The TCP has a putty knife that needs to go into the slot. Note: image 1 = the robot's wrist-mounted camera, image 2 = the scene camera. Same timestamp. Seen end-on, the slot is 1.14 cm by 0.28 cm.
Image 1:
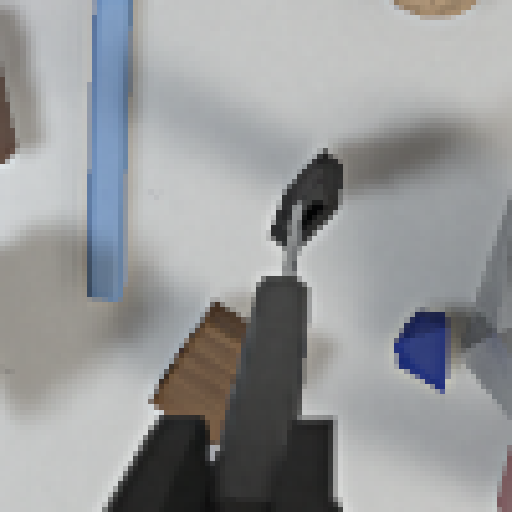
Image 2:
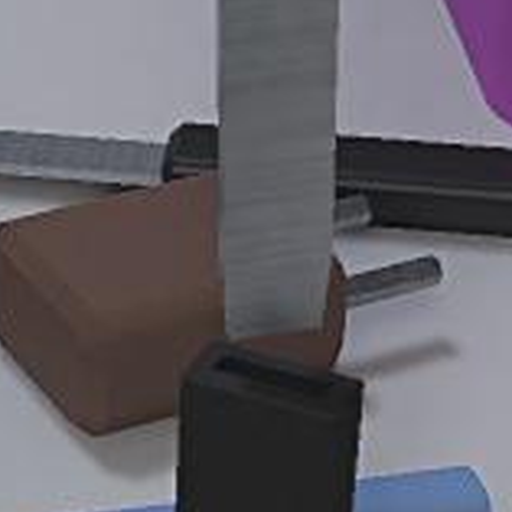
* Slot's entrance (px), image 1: (304, 220)
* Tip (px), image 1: (297, 222)
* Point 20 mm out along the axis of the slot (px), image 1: (300, 238)
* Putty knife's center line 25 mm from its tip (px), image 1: (292, 251)
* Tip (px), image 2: (274, 331)
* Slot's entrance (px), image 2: (272, 376)
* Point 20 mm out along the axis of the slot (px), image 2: (285, 187)
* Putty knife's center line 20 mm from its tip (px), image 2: (276, 140)
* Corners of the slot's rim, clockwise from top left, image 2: (223, 354), (334, 384), (323, 399), (211, 368)
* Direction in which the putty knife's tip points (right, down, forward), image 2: [0.03, 0.75, 0.66]
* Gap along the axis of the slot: 4 mm
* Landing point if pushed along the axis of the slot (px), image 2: (272, 367)
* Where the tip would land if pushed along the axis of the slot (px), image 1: (298, 218)
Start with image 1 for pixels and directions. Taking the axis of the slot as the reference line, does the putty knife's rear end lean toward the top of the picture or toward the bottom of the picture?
Down
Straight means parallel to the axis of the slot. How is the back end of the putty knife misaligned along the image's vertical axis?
Tilted down
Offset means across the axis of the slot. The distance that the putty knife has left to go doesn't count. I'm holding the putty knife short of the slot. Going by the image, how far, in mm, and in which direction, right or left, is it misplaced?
1 mm, left
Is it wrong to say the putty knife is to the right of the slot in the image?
Yes
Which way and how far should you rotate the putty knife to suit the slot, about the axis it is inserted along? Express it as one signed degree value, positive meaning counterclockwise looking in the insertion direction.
-38.4°
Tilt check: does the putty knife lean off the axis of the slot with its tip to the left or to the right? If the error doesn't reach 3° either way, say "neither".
neither
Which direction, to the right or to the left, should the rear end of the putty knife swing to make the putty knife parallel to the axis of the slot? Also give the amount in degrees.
0.3° left
